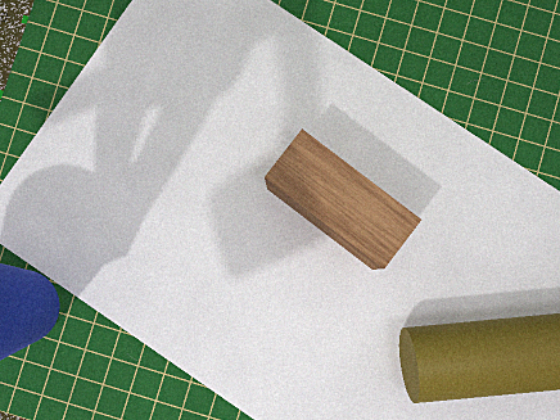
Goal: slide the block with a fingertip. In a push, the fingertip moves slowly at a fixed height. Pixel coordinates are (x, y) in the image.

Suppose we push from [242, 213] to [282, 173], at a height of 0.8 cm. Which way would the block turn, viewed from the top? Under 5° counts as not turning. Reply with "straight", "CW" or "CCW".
CW
